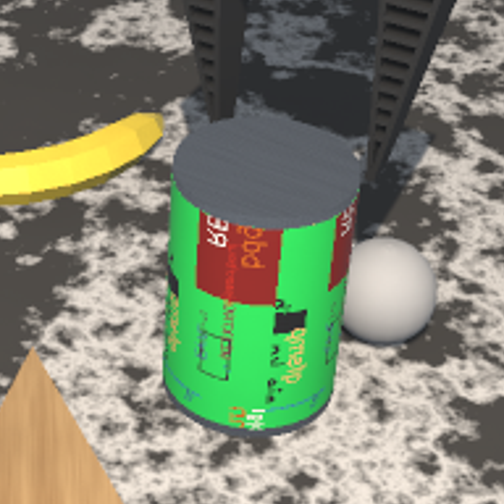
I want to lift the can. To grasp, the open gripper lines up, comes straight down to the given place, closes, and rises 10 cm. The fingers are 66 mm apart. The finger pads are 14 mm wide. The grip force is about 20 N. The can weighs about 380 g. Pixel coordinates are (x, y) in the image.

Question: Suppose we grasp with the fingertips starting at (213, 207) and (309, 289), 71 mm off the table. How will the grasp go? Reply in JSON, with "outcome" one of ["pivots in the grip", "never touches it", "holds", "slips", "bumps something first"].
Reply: {"outcome": "bumps something first"}
